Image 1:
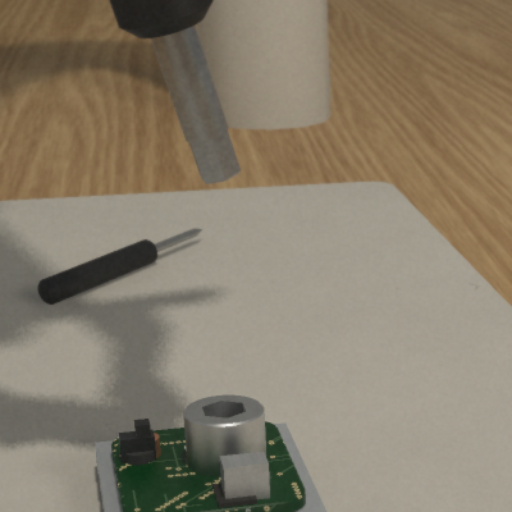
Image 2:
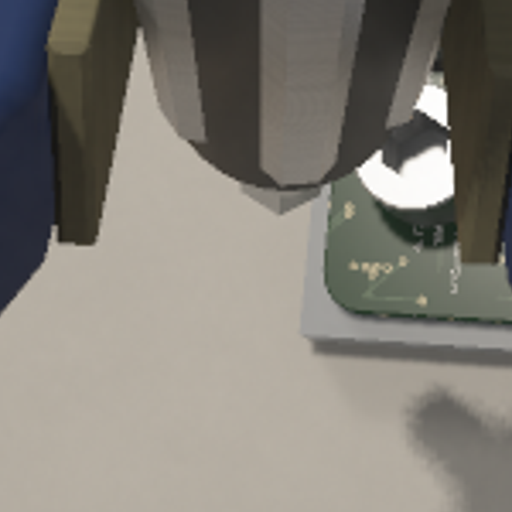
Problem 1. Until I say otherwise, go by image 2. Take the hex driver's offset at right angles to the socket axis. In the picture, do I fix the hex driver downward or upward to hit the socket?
Fix it upward in the picture.

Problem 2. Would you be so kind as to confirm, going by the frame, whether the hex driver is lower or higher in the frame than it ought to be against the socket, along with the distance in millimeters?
Lower, 13.9 mm

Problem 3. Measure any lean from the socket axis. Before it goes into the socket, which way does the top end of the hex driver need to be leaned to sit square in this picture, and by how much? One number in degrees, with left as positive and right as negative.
16°

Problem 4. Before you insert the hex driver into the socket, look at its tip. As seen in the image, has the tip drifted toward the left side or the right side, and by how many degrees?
The left side, 16 degrees

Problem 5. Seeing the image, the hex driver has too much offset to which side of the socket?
The left

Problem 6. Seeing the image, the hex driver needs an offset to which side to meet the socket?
The right
